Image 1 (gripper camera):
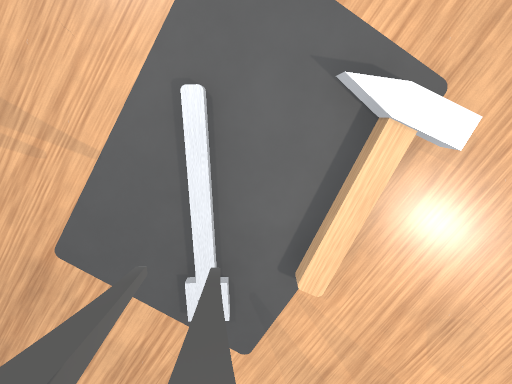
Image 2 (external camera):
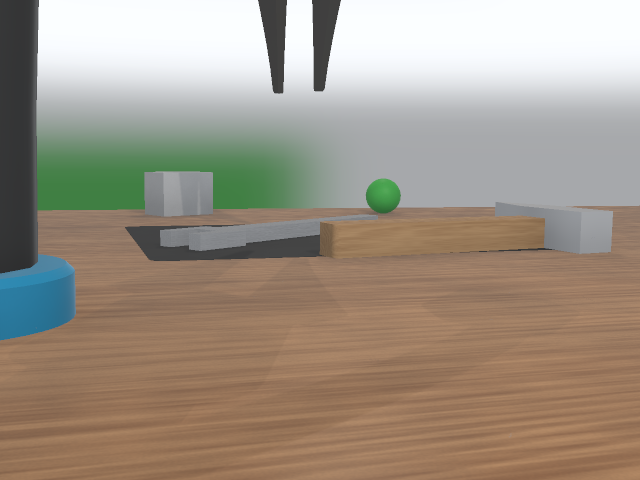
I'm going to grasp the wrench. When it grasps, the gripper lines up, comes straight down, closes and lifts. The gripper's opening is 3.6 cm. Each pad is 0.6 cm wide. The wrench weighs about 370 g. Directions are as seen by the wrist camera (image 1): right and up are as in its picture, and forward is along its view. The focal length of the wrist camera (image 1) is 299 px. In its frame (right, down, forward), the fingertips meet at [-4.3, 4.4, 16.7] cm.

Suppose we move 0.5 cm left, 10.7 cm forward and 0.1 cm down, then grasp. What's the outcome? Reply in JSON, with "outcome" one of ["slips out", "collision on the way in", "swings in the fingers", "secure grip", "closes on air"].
{"outcome": "secure grip"}

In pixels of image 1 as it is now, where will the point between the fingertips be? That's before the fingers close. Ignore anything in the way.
[203, 240]
